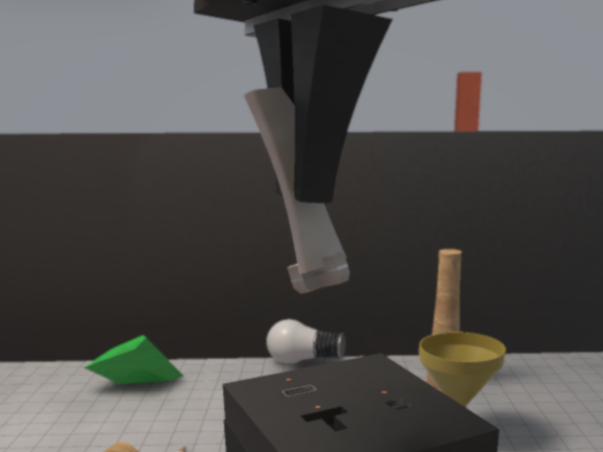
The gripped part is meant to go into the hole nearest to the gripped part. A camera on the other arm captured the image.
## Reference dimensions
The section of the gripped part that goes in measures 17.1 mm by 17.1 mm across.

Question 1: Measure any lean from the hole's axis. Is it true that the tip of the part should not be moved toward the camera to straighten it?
Yes

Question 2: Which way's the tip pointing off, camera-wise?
Toward the camera.

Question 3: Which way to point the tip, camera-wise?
Away from the camera.

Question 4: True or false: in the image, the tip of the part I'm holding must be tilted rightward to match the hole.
False

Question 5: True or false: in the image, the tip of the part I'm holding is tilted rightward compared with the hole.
True

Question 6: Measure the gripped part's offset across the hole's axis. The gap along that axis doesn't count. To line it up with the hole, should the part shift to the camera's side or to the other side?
the camera's side
